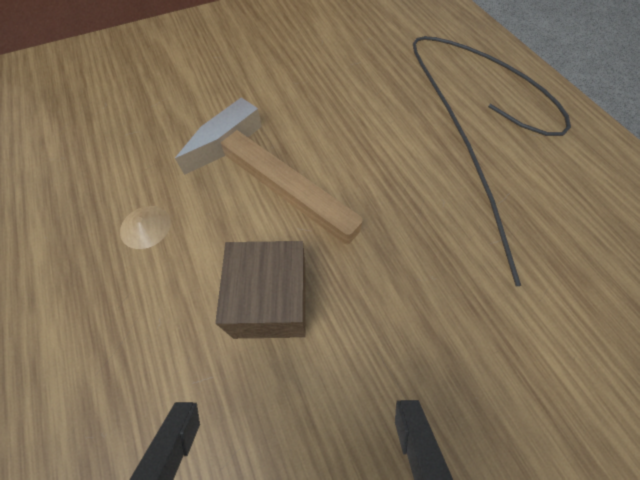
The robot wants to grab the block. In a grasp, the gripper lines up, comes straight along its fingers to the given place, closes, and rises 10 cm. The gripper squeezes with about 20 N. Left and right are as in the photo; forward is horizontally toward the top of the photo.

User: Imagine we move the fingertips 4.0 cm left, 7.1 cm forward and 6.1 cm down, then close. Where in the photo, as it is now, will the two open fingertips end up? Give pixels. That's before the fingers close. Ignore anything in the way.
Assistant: (186, 297) and (308, 296)

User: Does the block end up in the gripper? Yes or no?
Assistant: Yes
